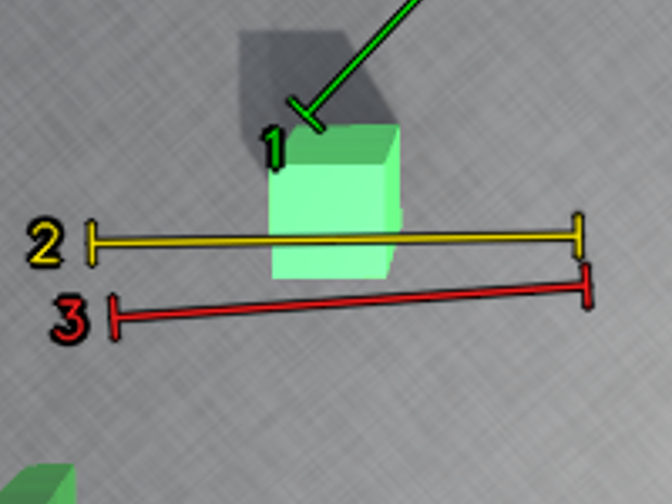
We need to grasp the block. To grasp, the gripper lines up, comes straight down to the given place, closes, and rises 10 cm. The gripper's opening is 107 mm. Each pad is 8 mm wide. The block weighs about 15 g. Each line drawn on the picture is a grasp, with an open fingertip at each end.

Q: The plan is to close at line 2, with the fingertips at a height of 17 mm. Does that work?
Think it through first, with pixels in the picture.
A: Open fingertips: (91, 243) and (578, 236)
Way in: clear.
The fingers overlap it by 10 mm from their tips.
Width at the pads: 23 mm
Once gripped, the pads press on it head-on.
Weight: about 15 g
Center of mass: (339, 197), 8 mm horizontally from the middle of where it's gripped
The pads can hold that.
Answer: Yes
